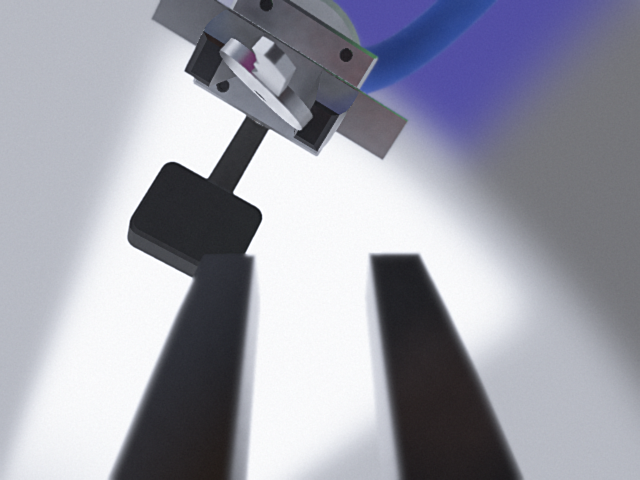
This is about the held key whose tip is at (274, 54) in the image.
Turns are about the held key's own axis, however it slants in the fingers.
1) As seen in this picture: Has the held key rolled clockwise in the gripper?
yes

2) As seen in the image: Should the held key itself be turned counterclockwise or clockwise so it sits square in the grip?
counterclockwise
